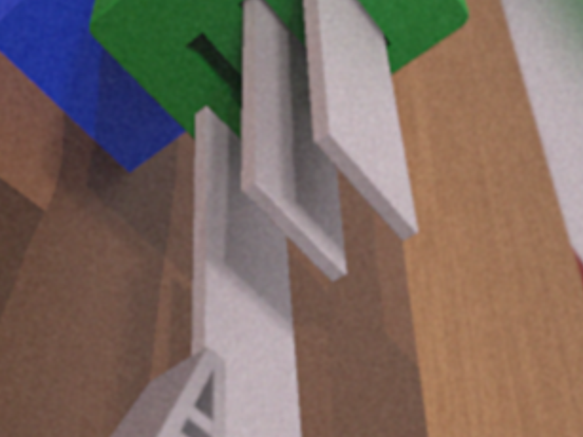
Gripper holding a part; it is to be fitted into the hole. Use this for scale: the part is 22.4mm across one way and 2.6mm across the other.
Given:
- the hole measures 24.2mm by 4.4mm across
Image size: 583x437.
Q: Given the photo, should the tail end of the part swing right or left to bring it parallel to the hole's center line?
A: left

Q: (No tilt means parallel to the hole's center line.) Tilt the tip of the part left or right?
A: Right

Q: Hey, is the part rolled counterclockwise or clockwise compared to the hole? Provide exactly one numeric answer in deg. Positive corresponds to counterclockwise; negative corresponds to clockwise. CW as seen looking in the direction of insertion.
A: +1.1

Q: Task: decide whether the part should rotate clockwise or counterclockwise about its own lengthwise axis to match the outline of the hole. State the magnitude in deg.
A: 1.1° clockwise

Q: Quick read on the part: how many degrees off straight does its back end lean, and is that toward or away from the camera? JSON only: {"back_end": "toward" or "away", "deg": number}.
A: {"back_end": "away", "deg": 2.4}

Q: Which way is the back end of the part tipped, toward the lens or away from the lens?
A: Away from the lens

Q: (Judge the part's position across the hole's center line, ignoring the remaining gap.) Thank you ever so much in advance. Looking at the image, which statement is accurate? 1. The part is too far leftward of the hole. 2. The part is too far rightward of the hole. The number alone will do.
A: 2

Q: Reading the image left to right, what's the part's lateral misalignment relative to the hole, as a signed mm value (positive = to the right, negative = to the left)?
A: +1.3 mm

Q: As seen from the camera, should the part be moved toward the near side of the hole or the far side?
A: near

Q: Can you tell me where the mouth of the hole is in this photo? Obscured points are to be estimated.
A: (234, 84)

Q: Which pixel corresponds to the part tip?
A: (239, 147)

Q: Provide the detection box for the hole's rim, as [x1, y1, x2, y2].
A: [184, 31, 282, 132]

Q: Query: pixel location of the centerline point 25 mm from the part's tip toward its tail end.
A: (242, 233)

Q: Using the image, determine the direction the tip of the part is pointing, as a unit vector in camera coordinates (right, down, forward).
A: [0.01, -0.76, 0.65]

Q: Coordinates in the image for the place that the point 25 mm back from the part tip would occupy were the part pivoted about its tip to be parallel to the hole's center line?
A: (238, 228)

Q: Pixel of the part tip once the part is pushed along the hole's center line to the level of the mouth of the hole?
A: (240, 120)
